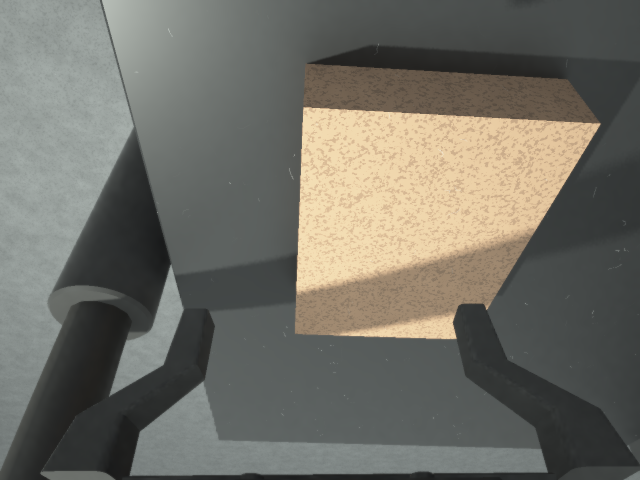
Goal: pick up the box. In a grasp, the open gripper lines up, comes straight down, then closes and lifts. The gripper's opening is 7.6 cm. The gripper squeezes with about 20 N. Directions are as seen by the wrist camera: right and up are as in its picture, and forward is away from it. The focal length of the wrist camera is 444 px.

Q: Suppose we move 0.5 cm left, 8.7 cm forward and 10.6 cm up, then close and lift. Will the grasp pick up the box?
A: No

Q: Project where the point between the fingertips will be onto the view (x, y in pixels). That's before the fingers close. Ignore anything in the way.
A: [318, 77]

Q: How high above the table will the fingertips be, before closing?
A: 2.3 cm
